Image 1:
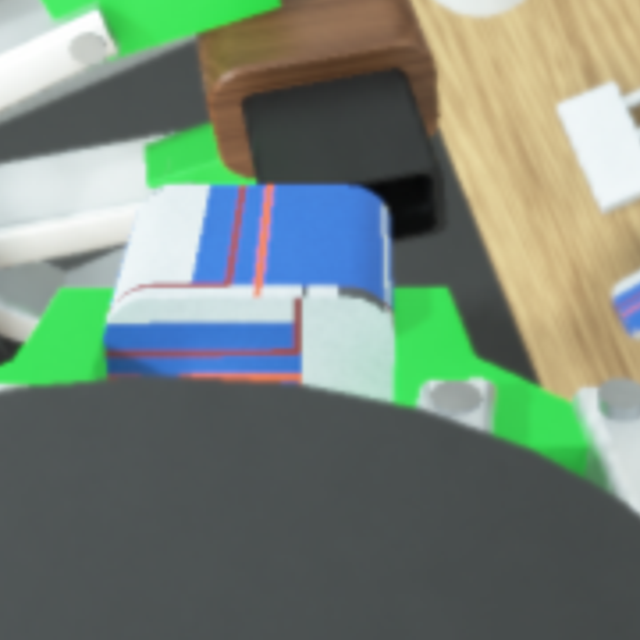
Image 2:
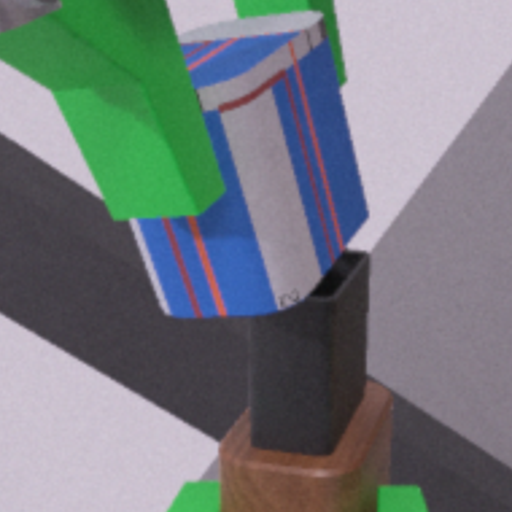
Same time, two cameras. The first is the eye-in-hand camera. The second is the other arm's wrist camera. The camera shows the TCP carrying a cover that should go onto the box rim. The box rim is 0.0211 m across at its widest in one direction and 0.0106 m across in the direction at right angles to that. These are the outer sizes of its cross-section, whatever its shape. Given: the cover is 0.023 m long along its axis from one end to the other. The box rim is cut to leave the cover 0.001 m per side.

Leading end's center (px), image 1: (265, 250)
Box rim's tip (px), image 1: (357, 217)
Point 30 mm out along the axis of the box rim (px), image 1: (410, 408)
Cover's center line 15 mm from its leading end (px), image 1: (257, 325)
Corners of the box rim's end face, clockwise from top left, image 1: (260, 200), (442, 165), (448, 232), (273, 267)
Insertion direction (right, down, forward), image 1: [-0.27, -0.64, 0.71]
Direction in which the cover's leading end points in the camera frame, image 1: [-0.11, -0.49, 0.87]
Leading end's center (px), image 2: (271, 259)
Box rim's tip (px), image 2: (312, 270)
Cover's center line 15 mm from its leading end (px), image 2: (233, 129)
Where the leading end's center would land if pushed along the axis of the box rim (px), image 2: (272, 297)
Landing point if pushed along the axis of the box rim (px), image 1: (260, 224)
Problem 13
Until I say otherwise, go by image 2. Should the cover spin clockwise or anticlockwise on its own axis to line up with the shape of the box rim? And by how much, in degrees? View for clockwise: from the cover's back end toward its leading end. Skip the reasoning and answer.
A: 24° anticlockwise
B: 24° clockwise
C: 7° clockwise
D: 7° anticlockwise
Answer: D
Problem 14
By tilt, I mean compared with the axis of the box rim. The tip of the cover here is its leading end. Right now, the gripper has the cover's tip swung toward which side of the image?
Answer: Right
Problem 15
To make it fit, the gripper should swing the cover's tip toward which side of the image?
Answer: Left
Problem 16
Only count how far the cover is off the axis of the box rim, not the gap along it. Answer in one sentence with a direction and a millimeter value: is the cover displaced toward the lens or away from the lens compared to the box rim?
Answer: It is displaced 10.2 mm toward the lens.
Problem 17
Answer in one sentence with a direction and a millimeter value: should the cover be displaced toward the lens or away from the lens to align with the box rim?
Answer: It should be displaced 10.2 mm away from the lens.
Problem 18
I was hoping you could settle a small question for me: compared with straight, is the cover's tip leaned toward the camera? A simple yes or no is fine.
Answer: No
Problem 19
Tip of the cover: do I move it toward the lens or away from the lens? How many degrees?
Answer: Toward the lens, 5°
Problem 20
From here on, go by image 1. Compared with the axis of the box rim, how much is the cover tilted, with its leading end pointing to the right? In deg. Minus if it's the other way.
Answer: +8
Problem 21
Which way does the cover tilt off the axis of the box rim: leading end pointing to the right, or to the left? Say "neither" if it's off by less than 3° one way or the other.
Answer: Right
